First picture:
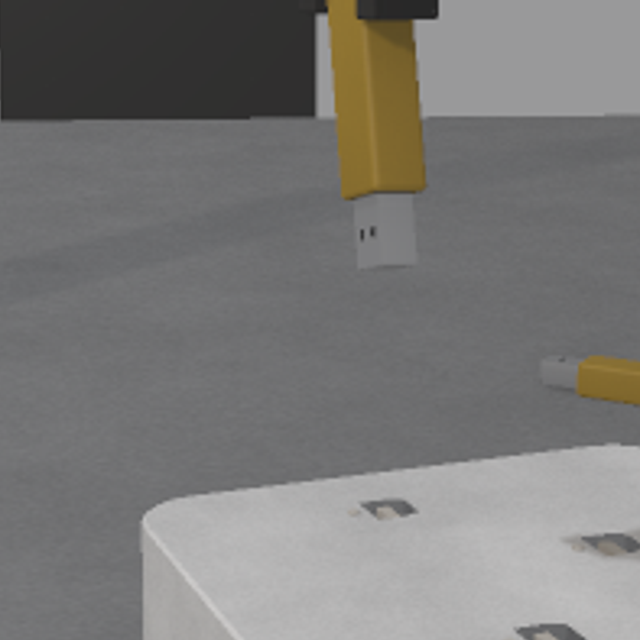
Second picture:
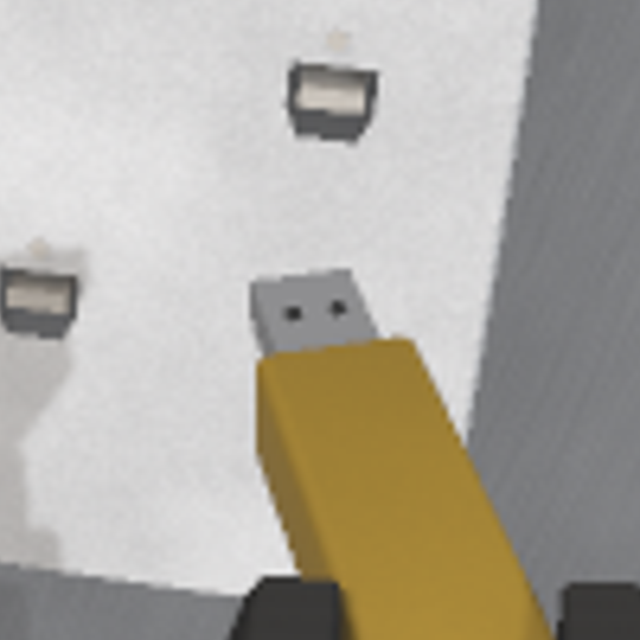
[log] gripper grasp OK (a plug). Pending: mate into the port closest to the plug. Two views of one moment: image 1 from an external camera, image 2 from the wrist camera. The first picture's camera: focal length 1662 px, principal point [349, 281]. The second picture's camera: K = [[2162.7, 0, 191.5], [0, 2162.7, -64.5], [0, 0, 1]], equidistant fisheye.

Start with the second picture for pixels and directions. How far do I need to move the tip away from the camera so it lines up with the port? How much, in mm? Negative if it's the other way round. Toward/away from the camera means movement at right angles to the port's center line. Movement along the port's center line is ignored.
0.8

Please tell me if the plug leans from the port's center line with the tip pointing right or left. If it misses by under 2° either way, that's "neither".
Left

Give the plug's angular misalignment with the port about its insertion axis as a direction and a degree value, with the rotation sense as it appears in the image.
anticlockwise 7 deg

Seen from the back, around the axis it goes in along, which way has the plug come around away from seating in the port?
Counterclockwise
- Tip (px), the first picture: [389, 267]
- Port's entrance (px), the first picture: [390, 508]
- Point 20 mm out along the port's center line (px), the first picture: [392, 395]
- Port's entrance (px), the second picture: [330, 103]
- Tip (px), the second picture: [299, 311]
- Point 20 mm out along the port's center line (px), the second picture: [316, 196]
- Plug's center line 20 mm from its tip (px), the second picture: [360, 459]
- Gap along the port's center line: 41.8 mm
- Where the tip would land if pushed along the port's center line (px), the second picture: [332, 95]
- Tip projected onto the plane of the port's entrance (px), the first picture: [385, 509]
